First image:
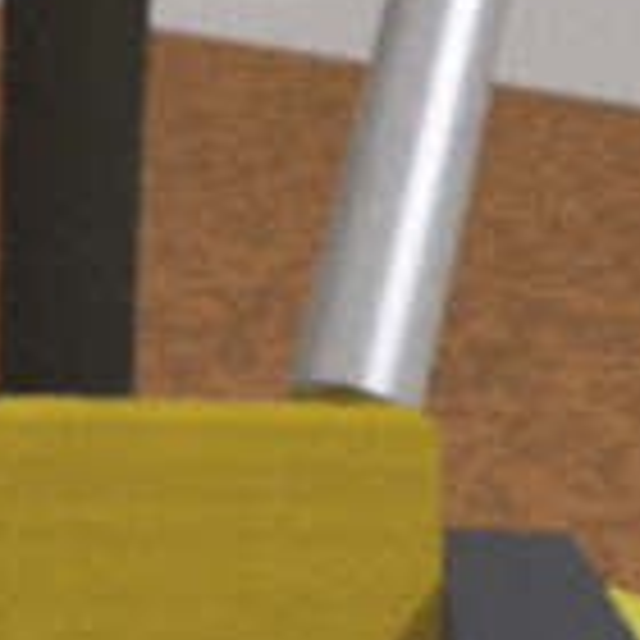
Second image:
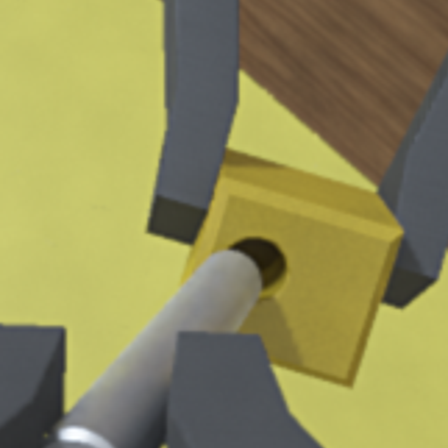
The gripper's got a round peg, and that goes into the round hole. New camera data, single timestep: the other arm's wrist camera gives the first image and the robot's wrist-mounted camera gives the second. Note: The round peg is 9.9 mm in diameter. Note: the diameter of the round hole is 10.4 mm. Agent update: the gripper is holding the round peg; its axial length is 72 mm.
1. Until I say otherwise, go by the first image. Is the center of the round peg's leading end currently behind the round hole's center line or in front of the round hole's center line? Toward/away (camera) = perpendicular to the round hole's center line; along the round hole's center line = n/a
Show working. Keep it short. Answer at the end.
The first image: tip at [348, 418], round hole at [299, 450]
The second image: tip at [230, 280], round hole at [254, 270]
Let g be the gap along the axis, d the offset away from the first image's camera, and s the offset to the right in the first image
s ≈ 3.5 mm
In the first image it looks 2.4 mm out along the axis: 0.96 g - 0.29 d = 2.4
In the second image it looks 1.2 mm out along the axis: 0.26 g + 0.89 d - 0.36 s = 1.2
Solving: g = 3.1 mm, d = 1.9 mm
Final answer: behind
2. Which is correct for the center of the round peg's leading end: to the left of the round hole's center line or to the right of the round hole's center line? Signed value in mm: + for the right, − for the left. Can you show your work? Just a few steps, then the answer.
Tip at [348, 418], round hole at [299, 450]
Gap along the axis ≈ 3.0 mm
Pushed straight in, it lands at [348, 459]
Its miss has a component of 48.9 px to the right
Scale that way ≈ 14.09 px/mm
Offset = 48.9 / 14.09 = 3.5 mm
Final answer: 3.5
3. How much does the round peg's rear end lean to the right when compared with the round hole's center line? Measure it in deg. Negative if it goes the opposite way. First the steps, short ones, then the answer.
Tip at [348, 418]
30 mm back along its center line: [430, 73]
If it were straight, that would be at [356, 55]
The difference has a component of 74.7 px to the right
At about 12.54 px/mm, that's 74.7 / 12.54 = 6.0 mm
Its rear end leans asin(6.0 / 30) = 12° that way, so its tip points to the left
Final answer: 12
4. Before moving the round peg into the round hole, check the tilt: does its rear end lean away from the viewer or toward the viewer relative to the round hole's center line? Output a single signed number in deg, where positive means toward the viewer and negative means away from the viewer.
-3
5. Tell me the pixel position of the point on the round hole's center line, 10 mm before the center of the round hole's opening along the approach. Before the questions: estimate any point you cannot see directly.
[303, 317]
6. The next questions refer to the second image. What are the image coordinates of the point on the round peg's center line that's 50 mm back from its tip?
[141, 397]
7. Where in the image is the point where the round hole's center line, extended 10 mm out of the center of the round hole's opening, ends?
[256, 288]
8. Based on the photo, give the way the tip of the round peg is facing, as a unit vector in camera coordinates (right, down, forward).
[0.24, -0.10, 0.97]
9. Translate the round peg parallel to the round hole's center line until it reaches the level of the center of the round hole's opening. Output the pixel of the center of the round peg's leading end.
[230, 275]
